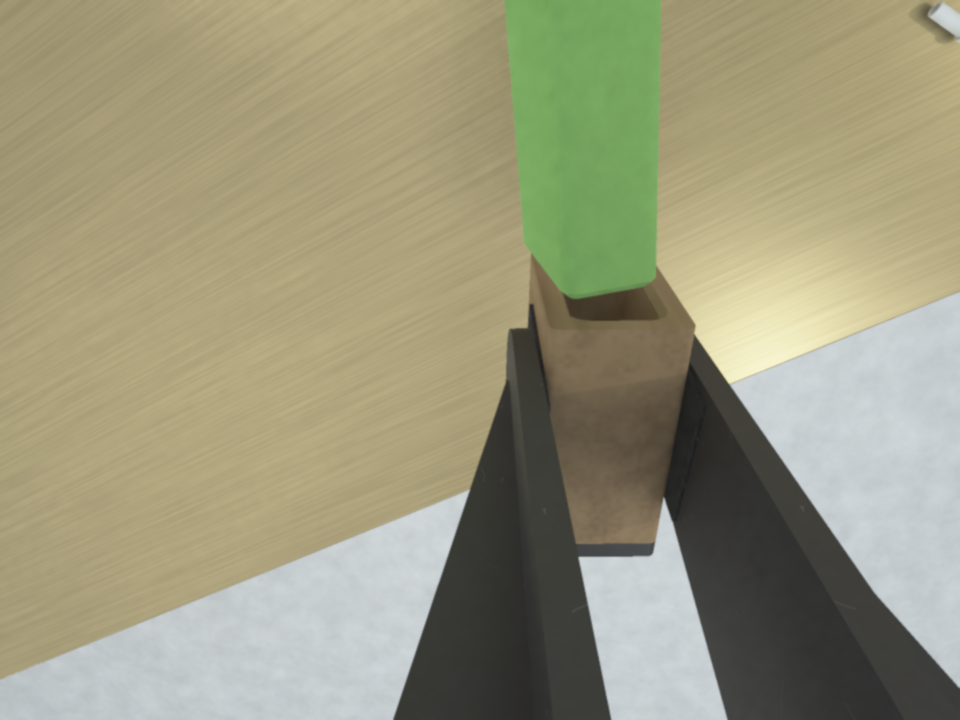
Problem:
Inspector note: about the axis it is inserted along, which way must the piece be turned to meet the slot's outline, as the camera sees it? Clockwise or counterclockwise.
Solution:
clockwise
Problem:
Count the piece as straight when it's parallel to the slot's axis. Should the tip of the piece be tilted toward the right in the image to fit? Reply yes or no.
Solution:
no
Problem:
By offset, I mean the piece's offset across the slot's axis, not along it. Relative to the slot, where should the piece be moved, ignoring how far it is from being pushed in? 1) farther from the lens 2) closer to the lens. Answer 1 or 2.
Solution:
1
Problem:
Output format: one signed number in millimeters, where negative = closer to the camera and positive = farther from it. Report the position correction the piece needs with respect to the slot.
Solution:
13
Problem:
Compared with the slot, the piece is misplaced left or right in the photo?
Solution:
Left
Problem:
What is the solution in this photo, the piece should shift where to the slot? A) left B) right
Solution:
B
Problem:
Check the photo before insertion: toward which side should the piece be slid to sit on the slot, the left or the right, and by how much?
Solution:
The right, 3 mm
